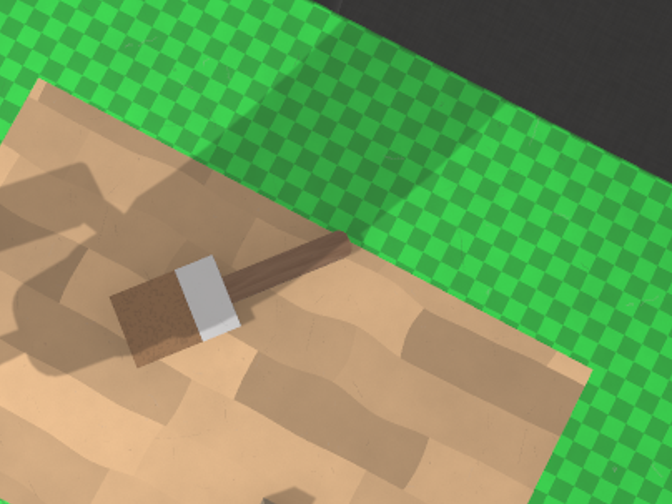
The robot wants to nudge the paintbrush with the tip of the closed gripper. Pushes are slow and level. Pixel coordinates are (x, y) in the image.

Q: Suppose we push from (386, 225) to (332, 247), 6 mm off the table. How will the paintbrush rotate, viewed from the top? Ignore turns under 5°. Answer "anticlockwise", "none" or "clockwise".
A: none

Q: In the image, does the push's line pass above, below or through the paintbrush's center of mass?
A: Through it

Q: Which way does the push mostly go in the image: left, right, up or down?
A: left
